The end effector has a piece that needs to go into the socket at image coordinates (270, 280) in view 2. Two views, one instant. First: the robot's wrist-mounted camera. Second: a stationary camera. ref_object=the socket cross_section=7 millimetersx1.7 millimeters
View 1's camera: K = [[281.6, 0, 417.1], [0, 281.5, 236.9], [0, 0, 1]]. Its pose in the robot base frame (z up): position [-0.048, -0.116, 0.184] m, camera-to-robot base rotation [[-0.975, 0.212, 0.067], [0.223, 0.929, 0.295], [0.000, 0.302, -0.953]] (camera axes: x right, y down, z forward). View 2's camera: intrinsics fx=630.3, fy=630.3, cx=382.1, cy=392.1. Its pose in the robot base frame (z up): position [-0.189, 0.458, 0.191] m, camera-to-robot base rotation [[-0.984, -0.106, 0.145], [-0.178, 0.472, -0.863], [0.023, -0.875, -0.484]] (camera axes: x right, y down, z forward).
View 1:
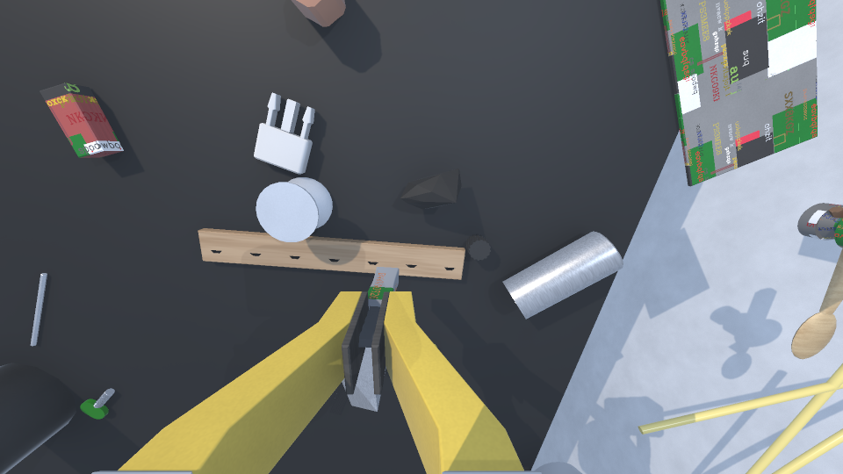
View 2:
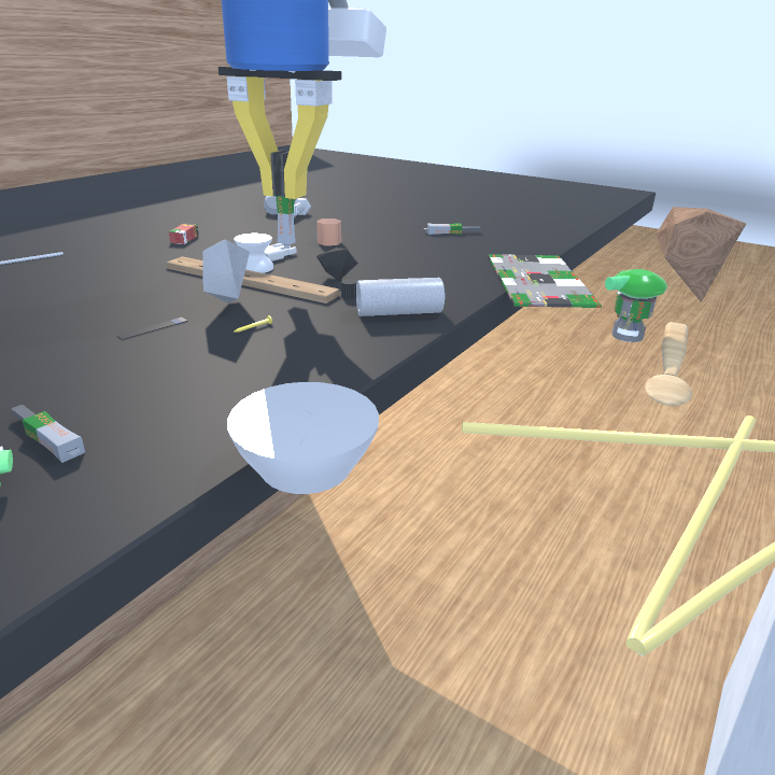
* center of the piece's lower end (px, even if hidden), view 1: (388, 272)
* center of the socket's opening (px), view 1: (372, 263)
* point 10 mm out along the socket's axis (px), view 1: (370, 269)
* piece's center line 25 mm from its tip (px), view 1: (382, 291)
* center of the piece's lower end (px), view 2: (286, 248)
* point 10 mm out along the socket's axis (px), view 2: (270, 269)
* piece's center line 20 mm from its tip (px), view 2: (285, 224)
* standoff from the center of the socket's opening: 29.5 mm
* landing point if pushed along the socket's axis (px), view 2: (288, 281)
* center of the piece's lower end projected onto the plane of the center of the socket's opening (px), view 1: (392, 254)
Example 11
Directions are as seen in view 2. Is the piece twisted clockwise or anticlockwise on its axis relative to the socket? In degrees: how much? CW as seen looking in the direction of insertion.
Unclear from this view: probably between 22° clockwise and 9° anticlockwise. I'd look again from closer, or from another side.
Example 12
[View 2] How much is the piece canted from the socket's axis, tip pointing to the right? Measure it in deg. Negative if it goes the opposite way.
-1
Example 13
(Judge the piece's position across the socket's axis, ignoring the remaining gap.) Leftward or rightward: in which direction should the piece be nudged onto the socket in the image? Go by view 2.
Leftward
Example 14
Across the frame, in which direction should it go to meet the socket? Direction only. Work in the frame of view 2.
left
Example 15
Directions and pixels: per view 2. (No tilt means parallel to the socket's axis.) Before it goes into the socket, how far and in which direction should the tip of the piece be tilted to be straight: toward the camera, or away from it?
3° away from the camera
